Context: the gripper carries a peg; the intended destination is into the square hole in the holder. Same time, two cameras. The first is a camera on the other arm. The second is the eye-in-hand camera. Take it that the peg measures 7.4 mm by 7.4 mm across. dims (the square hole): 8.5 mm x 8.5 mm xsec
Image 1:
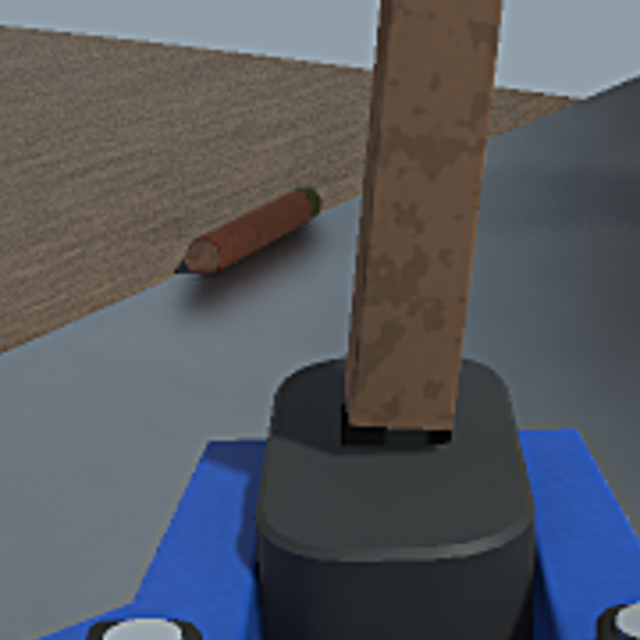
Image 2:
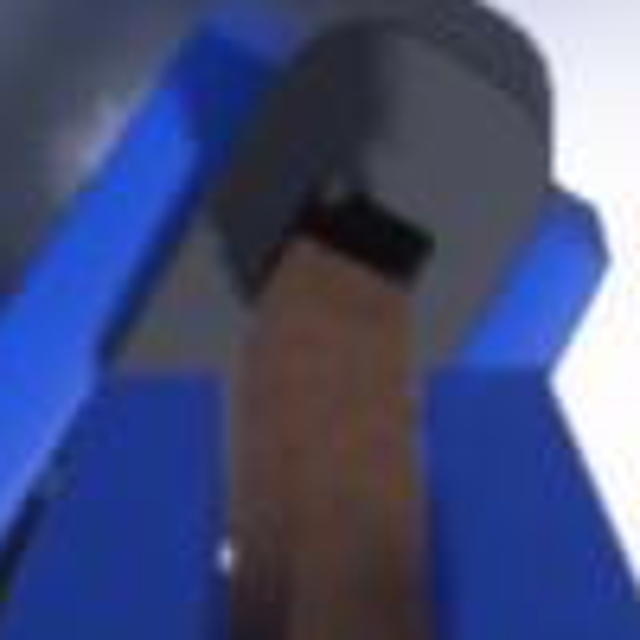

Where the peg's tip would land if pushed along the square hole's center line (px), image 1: (398, 437)
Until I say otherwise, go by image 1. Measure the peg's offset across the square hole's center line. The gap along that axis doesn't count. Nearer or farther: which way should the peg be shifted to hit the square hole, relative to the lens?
Farther
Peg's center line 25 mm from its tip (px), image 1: (432, 70)
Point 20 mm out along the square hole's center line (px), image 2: (318, 350)
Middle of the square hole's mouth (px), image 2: (346, 262)
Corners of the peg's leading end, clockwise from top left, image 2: (295, 234), (405, 286), (350, 387), (241, 337)
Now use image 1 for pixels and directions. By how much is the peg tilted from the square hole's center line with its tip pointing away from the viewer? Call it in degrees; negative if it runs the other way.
2
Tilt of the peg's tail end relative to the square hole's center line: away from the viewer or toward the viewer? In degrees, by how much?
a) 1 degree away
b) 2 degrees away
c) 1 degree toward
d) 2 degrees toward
d
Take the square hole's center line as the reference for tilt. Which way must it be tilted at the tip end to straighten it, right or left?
right
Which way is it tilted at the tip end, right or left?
left
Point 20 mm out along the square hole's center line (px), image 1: (386, 164)
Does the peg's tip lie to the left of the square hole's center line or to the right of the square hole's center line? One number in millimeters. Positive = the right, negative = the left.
0.2
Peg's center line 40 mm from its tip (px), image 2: (329, 607)
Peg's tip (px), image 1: (397, 406)
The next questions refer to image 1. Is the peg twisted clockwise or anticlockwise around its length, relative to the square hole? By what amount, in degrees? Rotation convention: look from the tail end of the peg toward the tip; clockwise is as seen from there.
Anticlockwise, 4 degrees
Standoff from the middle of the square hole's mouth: 2.5 mm
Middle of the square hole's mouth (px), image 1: (394, 422)
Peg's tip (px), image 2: (323, 312)
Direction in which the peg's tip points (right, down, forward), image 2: [-0.01, -0.22, 0.97]
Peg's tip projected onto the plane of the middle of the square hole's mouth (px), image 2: (326, 301)
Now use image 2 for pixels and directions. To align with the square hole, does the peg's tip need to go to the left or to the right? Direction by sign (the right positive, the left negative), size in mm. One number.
0.4
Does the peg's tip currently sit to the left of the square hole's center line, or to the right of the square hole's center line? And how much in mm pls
Left, 0.4 mm
